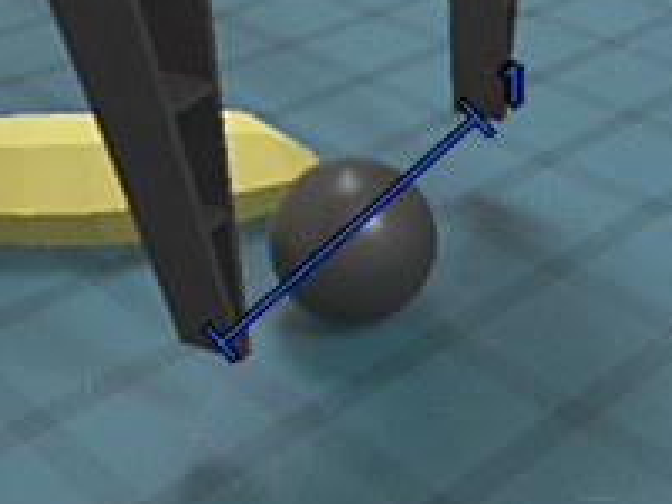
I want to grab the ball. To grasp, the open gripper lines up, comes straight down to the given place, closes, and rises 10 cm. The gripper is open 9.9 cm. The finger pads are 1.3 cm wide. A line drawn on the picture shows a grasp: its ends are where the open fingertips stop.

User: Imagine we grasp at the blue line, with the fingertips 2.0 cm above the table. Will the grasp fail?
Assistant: No
